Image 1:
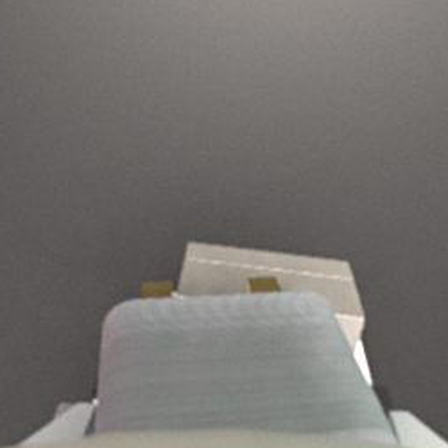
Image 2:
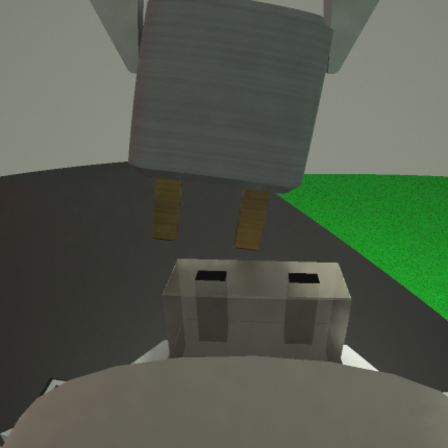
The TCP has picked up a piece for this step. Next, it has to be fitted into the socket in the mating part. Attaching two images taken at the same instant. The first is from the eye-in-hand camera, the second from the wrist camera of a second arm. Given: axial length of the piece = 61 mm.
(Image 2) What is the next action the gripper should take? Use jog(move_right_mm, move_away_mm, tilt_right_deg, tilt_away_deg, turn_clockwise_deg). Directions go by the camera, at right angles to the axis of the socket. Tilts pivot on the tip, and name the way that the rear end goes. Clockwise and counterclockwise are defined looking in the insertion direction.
jog(13.0, -14.6, -9, 1, 6)

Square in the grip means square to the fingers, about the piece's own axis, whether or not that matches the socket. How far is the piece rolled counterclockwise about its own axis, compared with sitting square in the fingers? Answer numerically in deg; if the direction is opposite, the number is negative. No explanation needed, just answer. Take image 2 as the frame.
-0.1

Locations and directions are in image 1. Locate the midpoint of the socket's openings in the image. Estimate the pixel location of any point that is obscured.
x=266, y=341

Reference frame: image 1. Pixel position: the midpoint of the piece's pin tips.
x=209, y=286

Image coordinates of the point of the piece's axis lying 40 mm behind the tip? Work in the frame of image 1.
x=233, y=405

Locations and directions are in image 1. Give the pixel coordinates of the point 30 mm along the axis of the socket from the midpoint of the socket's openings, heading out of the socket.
x=268, y=426

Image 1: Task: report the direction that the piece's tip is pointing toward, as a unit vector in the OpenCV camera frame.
[-0.10, -0.45, 0.89]

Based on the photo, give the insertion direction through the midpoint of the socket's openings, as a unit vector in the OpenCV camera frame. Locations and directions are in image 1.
[0.06, -0.44, 0.90]

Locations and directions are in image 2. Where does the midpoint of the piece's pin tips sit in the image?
x=205, y=242

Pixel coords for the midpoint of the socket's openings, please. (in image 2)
x=257, y=276

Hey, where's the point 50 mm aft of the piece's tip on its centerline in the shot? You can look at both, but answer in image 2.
x=234, y=49

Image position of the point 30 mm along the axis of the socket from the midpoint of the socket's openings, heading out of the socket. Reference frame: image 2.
x=260, y=149

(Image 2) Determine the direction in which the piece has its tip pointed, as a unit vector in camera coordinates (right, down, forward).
[-0.17, 0.88, 0.45]

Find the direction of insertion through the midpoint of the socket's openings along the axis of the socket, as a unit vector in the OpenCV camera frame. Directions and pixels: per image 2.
[-0.01, 0.89, 0.46]

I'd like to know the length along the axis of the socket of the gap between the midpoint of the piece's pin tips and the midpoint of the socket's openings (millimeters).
2.6 mm

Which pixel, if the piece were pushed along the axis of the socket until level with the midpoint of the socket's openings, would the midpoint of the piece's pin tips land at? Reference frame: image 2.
x=205, y=251

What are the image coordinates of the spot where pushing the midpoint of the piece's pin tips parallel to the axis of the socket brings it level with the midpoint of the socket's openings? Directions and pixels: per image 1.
x=210, y=281
